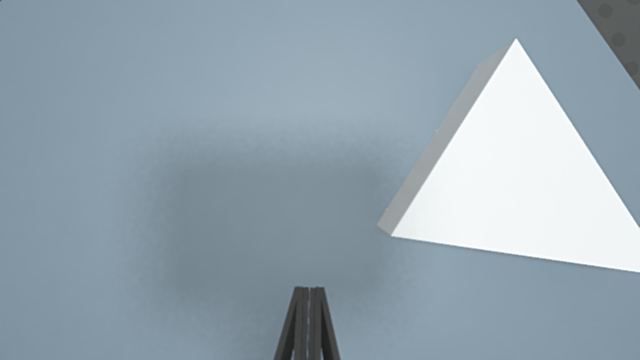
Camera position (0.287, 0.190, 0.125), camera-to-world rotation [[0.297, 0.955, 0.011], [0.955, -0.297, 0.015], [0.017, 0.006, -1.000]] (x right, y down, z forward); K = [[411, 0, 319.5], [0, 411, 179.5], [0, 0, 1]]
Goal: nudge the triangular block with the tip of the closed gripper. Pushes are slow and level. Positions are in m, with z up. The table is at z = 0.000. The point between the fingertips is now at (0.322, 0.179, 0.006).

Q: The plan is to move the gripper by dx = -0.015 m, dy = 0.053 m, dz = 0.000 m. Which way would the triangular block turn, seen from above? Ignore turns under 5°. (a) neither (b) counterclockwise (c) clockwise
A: c
